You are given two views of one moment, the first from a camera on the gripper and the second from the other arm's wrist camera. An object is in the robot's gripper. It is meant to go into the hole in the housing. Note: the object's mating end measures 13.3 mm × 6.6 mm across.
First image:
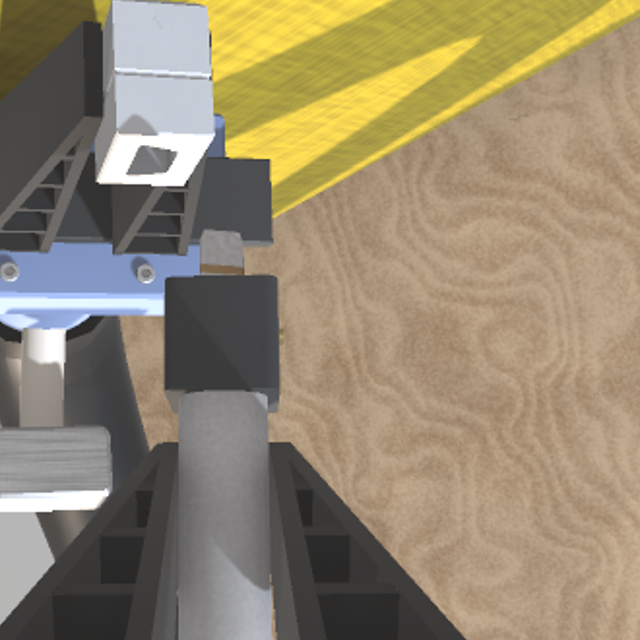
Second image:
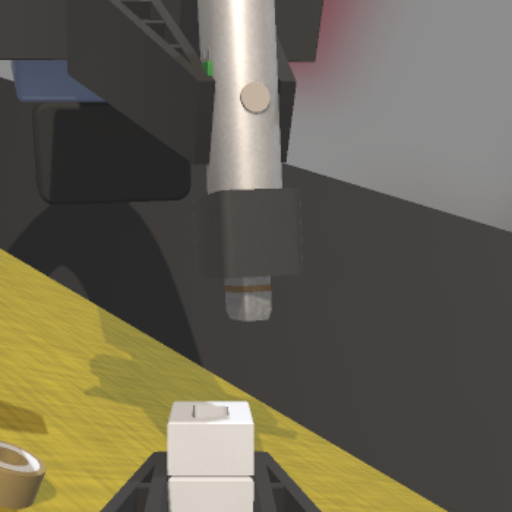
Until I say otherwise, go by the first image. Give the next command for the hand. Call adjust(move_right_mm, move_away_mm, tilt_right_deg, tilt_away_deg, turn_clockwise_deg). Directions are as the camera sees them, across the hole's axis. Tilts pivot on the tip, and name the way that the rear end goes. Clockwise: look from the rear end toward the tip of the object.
adjust(-10.6, 8.7, 3, 1, 16)

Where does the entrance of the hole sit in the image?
(152, 161)

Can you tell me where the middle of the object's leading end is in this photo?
(222, 241)

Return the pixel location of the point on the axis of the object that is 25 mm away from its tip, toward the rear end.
(223, 398)

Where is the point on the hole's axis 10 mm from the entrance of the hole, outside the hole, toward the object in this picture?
(155, 218)

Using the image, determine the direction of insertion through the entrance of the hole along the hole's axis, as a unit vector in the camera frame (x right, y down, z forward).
[-0.05, -0.97, 0.22]

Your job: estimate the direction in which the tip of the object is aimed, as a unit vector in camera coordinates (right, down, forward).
[0.00, -0.97, 0.24]

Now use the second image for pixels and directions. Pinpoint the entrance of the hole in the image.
(210, 410)

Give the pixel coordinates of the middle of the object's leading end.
(250, 319)

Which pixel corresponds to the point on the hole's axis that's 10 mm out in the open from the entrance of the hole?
(210, 360)

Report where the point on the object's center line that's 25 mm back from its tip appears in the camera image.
(244, 196)

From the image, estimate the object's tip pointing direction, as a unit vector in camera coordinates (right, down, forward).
[0.05, 0.99, 0.11]

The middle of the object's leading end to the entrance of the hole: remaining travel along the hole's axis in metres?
0.0171 m

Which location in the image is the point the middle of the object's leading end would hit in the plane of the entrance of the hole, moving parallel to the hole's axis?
(249, 401)

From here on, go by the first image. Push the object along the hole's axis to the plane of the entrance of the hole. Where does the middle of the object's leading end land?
(216, 138)
